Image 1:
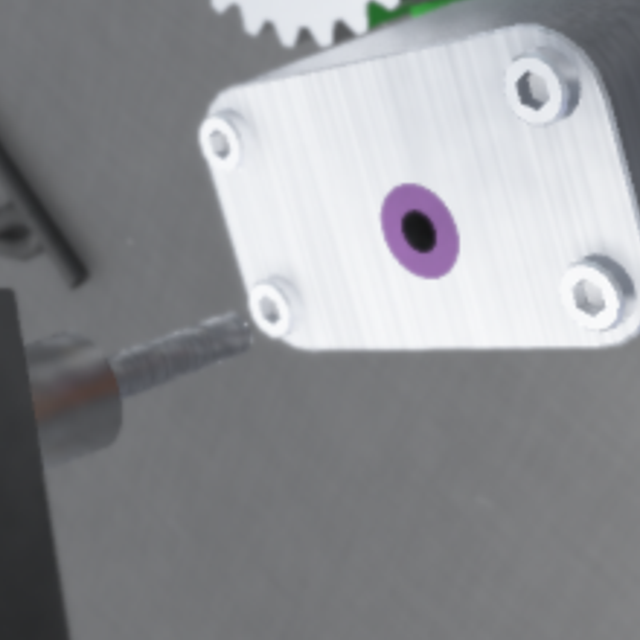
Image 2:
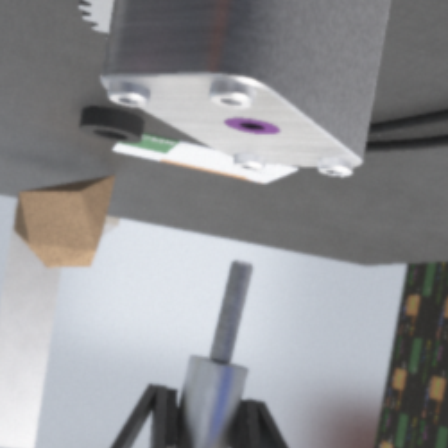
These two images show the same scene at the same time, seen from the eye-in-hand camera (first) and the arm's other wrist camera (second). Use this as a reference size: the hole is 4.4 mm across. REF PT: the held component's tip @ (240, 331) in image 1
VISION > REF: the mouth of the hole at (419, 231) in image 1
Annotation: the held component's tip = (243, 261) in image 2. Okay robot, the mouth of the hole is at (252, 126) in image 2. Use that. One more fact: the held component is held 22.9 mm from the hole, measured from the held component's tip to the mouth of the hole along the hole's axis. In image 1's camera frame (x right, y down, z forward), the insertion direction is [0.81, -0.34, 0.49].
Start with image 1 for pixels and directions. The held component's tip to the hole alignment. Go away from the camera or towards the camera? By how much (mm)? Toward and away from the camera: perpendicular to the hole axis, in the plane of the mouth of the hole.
2.0 mm towards

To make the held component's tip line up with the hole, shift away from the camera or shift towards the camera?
towards

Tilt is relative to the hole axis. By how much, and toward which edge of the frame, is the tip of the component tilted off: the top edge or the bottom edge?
4° toward the bottom edge

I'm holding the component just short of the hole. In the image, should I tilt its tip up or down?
Up
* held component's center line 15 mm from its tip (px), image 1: (111, 379)
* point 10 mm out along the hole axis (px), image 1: (346, 265)
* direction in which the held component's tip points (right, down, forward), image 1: [0.83, -0.26, 0.50]
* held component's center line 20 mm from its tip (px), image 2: (216, 373)
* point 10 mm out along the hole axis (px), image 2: (242, 184)
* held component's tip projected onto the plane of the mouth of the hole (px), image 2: (265, 129)
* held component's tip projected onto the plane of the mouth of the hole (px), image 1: (412, 250)

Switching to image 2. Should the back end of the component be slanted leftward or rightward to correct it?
It should be slanted rightward.

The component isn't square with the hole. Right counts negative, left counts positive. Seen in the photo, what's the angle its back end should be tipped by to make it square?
-4°

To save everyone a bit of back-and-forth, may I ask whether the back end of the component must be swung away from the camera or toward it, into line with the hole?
Toward
